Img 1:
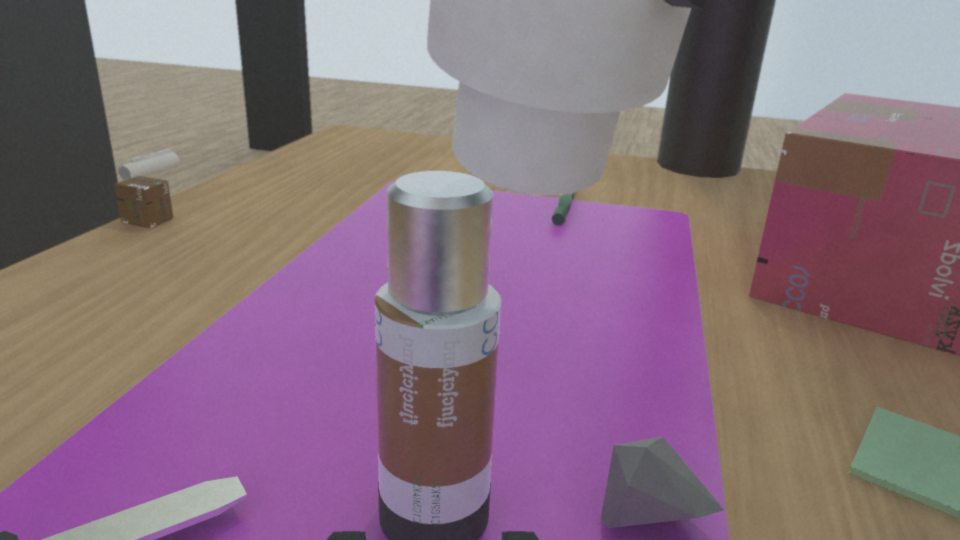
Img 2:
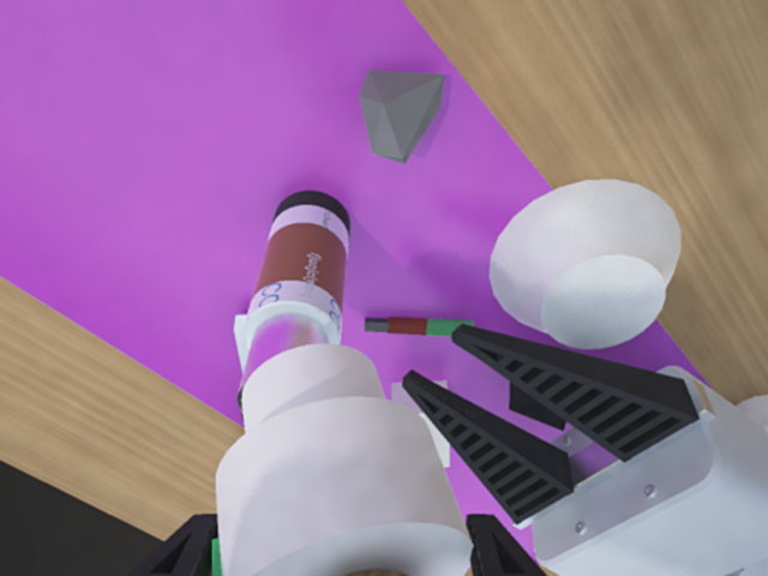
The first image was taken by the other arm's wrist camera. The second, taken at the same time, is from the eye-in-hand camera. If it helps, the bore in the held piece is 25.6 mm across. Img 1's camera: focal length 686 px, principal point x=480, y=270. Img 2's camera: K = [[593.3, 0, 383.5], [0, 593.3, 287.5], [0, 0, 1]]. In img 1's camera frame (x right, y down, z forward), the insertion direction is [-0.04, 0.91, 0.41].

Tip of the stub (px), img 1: x=440, y=183
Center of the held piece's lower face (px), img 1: x=528, y=153
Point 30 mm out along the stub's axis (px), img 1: x=442, y=41
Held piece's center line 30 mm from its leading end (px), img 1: x=555, y=16
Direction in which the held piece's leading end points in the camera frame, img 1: [-0.13, 0.77, 0.62]
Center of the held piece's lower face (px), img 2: x=311, y=390
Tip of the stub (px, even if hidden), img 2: x=279, y=409
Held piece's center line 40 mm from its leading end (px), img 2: x=344, y=545
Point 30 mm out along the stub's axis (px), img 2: x=261, y=508
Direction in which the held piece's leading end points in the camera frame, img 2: [-0.26, -0.65, 0.71]
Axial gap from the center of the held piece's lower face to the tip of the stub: 7 mm
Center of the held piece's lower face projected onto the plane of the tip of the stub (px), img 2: x=314, y=368
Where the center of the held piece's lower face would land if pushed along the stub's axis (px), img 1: x=526, y=186
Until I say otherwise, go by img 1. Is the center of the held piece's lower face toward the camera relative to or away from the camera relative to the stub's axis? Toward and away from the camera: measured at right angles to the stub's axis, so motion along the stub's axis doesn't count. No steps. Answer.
Away
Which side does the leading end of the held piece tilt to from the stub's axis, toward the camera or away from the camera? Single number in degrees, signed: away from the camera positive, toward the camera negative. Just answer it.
14
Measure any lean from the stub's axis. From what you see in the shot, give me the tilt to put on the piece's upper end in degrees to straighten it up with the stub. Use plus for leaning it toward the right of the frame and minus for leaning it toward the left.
-5°
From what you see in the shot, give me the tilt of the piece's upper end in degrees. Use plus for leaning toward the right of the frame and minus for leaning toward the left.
5°
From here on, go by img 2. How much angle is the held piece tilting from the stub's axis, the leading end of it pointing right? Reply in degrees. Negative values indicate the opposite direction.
-15
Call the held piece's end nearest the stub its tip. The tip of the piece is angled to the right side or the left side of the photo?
It is angled to the left side.
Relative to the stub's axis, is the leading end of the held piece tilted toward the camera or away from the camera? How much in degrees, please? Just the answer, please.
Toward, 1°
